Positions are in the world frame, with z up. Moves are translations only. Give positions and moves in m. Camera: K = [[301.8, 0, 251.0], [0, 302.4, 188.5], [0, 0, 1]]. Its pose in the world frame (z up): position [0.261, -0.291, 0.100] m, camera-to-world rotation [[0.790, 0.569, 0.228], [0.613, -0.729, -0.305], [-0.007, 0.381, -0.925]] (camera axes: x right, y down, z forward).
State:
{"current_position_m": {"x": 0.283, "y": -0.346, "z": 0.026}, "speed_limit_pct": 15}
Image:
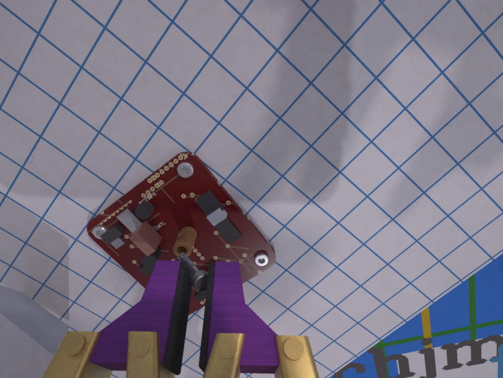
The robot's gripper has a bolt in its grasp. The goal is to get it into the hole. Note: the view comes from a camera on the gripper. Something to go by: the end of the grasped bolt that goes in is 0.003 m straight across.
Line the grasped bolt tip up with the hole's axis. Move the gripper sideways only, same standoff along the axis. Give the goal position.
{"x": 0.282, "y": -0.346, "z": 0.026}
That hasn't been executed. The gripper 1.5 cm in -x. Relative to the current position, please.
{"x": -0.015, "y": 0.000, "z": 0.000}
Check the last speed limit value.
15%
